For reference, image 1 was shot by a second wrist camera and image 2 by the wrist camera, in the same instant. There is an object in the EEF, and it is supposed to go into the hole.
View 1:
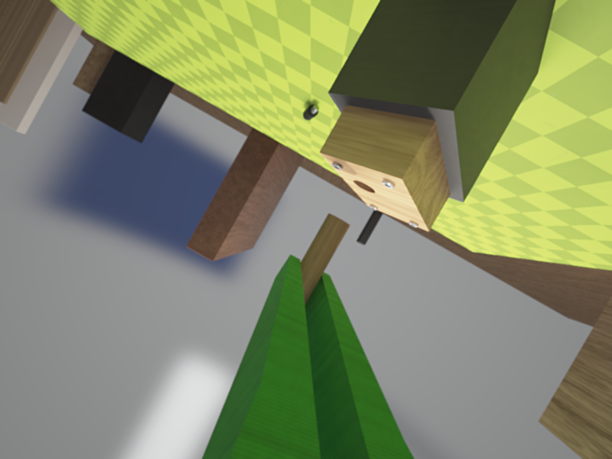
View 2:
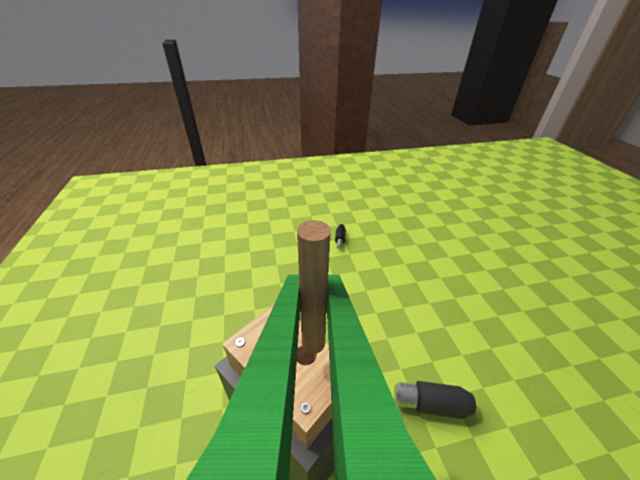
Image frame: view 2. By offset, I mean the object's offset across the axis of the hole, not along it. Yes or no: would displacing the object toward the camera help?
No
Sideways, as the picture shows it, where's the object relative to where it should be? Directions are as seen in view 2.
Too far right
